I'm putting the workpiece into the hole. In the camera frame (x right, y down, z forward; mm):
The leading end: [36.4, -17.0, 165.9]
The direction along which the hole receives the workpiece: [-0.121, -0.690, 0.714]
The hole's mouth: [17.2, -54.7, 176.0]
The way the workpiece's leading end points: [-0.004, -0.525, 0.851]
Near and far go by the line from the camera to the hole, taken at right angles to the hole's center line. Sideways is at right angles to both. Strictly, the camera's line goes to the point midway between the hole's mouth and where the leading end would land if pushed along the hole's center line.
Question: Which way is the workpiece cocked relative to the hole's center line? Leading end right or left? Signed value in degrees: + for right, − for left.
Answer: 1
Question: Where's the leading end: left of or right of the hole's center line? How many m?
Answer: right, 0.005 m
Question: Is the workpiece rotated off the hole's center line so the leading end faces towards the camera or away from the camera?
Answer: away
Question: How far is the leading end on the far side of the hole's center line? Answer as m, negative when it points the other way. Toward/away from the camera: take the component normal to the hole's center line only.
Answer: 0.025
